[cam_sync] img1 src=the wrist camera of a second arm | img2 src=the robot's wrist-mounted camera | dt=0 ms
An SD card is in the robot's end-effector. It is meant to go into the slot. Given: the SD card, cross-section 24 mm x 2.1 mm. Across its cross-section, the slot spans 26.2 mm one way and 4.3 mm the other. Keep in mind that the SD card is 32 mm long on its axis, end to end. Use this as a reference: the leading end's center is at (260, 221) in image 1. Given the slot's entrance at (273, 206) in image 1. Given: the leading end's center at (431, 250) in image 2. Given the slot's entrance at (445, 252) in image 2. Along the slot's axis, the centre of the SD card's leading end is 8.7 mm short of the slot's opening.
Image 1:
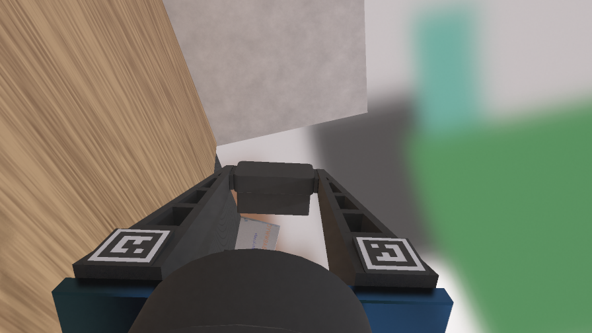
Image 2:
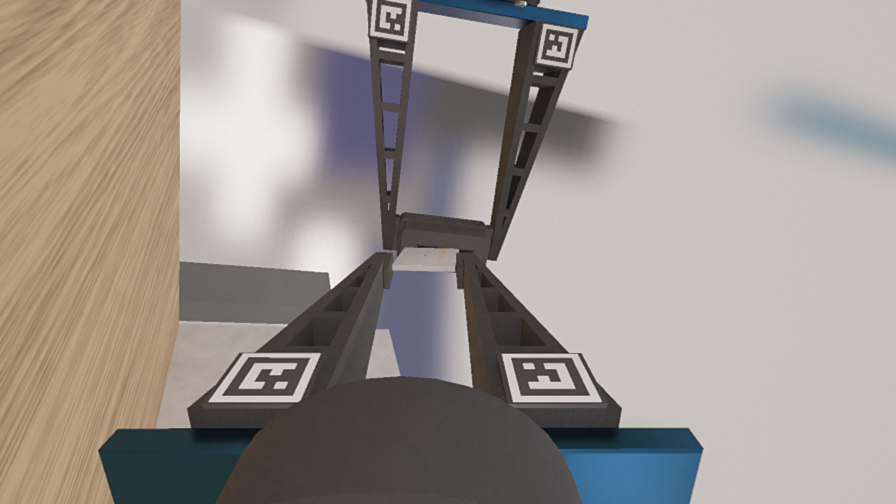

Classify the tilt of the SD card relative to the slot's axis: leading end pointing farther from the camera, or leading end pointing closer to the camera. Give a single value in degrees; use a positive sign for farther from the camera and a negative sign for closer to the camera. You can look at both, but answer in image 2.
9

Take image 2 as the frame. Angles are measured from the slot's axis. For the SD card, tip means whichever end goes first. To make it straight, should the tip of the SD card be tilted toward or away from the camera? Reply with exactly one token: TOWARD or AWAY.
TOWARD

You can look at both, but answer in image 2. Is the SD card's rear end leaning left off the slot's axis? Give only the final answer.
Yes

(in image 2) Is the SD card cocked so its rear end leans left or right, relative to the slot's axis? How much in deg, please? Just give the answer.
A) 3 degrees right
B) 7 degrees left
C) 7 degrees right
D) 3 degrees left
B

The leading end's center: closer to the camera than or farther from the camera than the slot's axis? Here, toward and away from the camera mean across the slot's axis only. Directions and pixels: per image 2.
Closer

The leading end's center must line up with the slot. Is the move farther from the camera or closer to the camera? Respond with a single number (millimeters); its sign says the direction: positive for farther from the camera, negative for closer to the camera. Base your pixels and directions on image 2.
5.8

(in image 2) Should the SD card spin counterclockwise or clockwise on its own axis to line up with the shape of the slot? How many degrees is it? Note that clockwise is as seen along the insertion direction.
Clockwise, 7 degrees

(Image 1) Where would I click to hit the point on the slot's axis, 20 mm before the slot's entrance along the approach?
(273, 234)

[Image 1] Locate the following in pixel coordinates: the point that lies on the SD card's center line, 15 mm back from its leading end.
(256, 243)

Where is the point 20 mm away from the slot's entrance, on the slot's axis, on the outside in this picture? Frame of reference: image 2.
(449, 268)

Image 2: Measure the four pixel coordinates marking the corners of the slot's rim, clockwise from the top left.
(417, 245), (473, 251), (471, 260), (416, 254)

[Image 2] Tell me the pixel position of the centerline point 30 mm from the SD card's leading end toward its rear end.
(424, 267)

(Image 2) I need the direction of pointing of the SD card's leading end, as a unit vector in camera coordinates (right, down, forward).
[0.07, -0.23, 0.97]

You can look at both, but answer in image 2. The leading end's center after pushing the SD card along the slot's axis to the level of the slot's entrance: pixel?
(430, 244)

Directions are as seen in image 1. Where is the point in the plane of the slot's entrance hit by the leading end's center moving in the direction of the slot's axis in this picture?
(261, 208)
